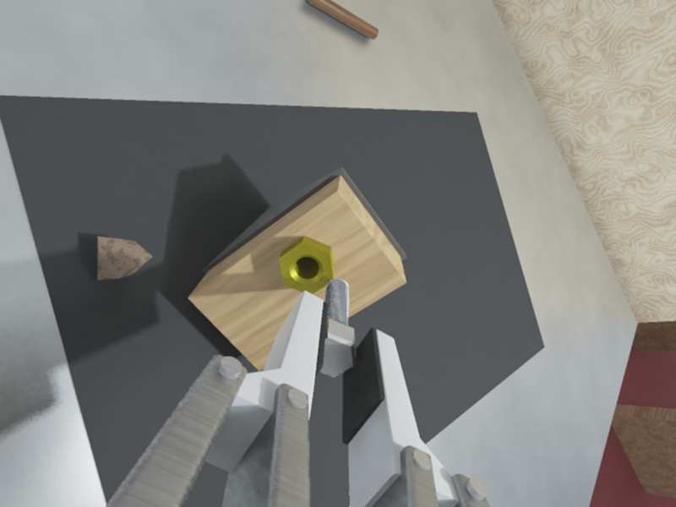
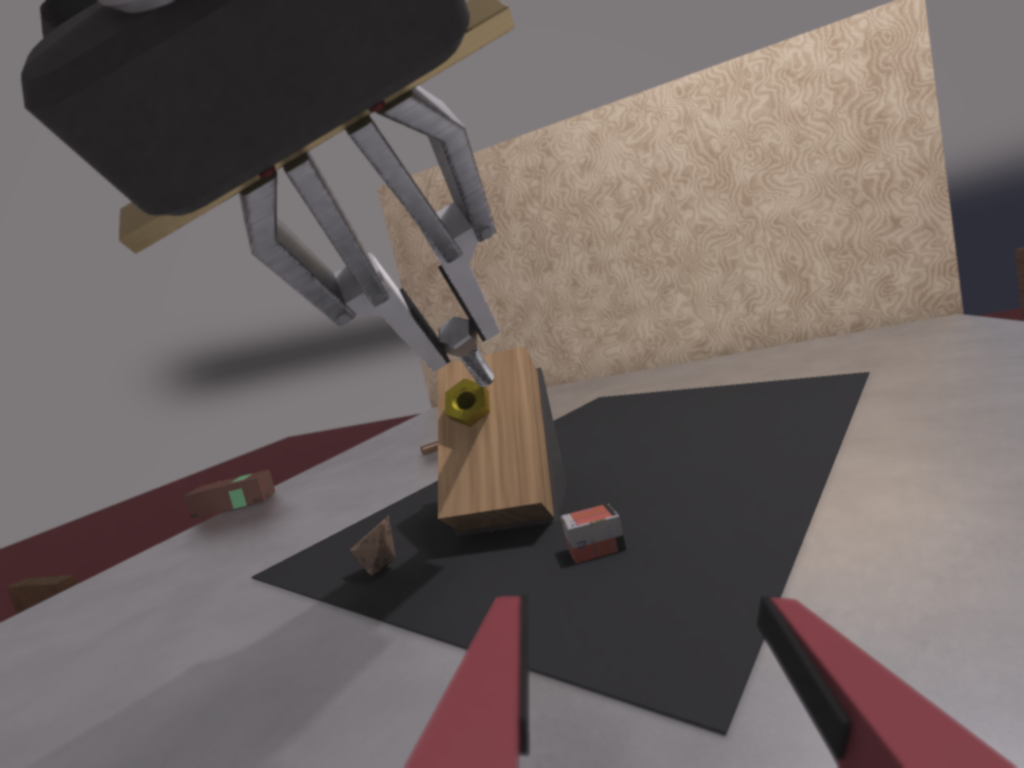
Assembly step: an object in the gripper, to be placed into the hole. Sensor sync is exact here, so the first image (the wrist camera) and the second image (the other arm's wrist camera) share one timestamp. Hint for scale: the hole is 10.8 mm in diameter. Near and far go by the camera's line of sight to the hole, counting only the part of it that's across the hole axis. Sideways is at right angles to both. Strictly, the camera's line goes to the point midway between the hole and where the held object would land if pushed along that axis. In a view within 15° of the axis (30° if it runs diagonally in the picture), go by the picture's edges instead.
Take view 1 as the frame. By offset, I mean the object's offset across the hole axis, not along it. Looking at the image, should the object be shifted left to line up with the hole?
Yes

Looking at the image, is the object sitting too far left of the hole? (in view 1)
No

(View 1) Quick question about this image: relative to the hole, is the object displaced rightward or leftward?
It's displaced rightward.

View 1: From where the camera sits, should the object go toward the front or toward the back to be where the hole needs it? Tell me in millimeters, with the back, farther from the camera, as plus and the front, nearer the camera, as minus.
-4.0 mm

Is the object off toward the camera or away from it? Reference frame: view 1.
away

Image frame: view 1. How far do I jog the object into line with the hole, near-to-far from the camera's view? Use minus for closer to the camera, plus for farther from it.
-4.0 mm
